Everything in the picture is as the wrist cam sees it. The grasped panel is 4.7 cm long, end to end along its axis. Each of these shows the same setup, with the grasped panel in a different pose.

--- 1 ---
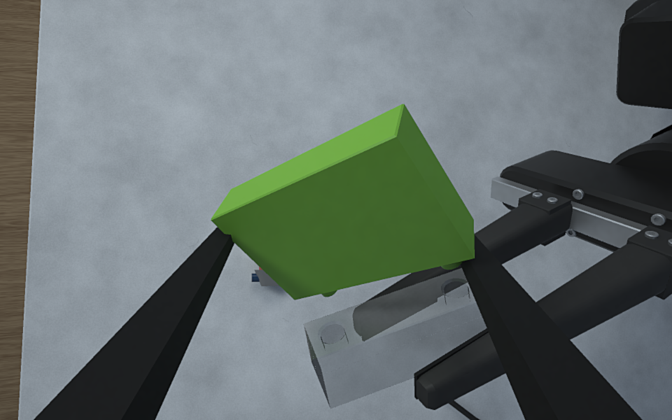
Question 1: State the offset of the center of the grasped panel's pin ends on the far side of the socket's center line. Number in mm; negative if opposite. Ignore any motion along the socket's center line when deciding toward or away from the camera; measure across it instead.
0.0

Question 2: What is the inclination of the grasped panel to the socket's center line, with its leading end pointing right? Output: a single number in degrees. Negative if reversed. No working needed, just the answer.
20.5

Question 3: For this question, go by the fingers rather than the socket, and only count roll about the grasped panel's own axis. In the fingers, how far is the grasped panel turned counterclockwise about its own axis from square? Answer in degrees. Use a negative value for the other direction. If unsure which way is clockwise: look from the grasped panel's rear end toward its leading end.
-14.8

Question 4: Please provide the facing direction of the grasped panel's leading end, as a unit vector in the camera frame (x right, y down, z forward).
[0.57, 0.69, 0.46]

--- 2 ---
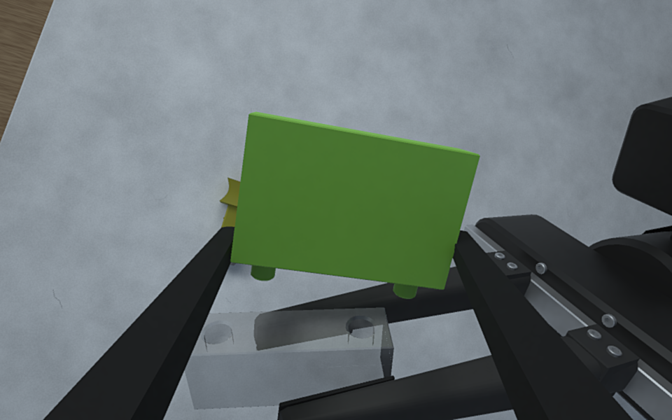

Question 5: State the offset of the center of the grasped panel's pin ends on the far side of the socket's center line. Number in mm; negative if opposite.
4.6

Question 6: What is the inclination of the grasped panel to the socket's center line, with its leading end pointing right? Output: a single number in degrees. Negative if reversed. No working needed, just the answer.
-10.8

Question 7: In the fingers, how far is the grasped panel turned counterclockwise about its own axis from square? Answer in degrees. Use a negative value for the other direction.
6.8

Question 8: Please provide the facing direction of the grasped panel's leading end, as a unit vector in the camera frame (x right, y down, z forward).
[-0.18, 0.95, 0.24]

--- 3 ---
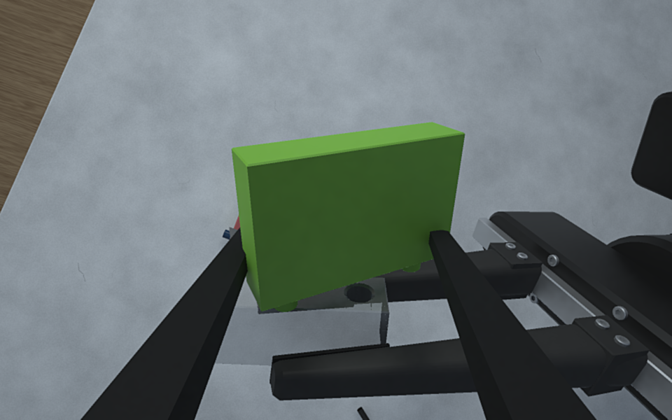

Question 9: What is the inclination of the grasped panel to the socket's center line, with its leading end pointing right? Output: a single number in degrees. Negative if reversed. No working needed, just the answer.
1.1

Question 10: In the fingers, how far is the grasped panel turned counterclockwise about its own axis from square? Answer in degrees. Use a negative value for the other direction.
28.1

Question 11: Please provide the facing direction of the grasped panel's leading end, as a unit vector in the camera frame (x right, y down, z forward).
[-0.01, 0.90, 0.44]

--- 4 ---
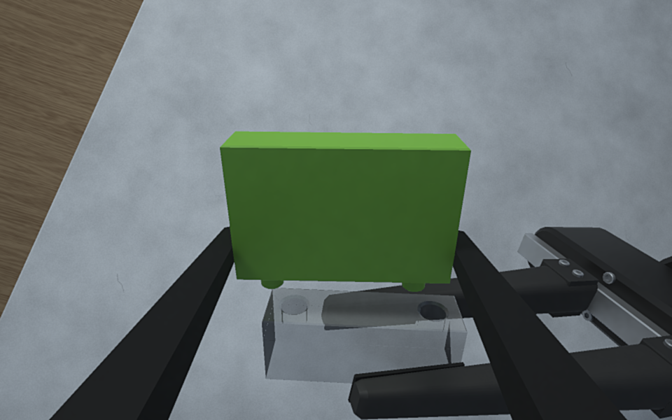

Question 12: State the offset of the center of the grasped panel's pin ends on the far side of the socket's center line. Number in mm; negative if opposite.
1.5

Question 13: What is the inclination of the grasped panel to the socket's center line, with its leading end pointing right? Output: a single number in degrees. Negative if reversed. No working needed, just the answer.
1.0

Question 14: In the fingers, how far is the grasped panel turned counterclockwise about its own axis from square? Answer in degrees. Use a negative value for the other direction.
0.0

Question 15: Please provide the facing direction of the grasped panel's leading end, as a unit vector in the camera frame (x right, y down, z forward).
[-0.01, 0.90, 0.44]

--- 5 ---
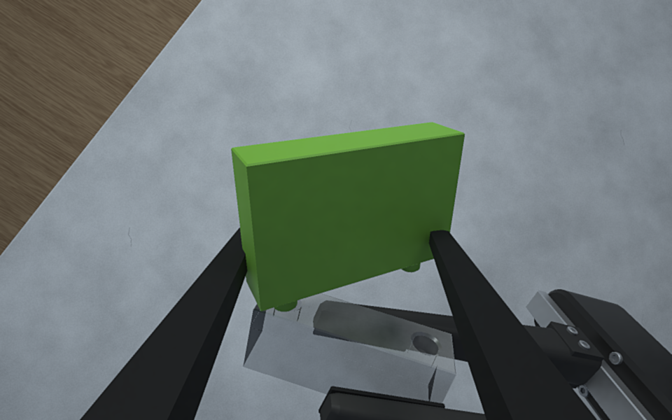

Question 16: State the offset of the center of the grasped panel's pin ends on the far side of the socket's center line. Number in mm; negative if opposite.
5.3

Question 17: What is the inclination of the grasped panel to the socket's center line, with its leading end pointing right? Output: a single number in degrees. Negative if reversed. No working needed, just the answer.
12.1

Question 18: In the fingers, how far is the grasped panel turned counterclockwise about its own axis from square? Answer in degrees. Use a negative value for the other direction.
27.9

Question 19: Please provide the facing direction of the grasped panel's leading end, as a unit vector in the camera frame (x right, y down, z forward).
[-0.01, 0.90, 0.44]

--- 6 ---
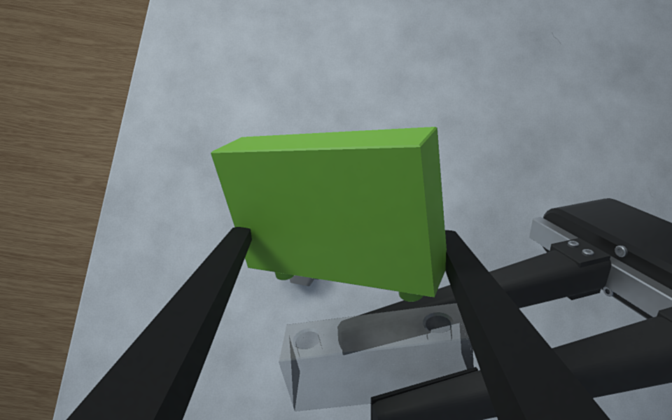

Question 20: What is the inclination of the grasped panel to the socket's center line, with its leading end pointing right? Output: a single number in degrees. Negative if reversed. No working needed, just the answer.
0.0

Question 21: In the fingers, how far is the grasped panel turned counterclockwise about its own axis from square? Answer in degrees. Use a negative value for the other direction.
-26.0

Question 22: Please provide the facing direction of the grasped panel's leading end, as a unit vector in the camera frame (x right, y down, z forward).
[0.18, 0.89, 0.41]

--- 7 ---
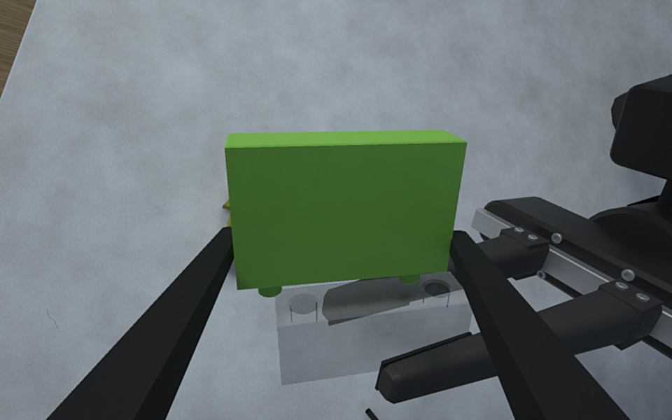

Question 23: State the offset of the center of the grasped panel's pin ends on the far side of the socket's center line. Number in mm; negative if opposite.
-1.5

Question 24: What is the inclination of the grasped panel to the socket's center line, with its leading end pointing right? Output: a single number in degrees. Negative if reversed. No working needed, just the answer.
-0.7

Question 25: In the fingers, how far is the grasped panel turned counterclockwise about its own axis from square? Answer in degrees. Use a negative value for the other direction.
12.3

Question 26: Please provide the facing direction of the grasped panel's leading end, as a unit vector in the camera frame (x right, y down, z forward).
[-0.02, 0.92, 0.40]
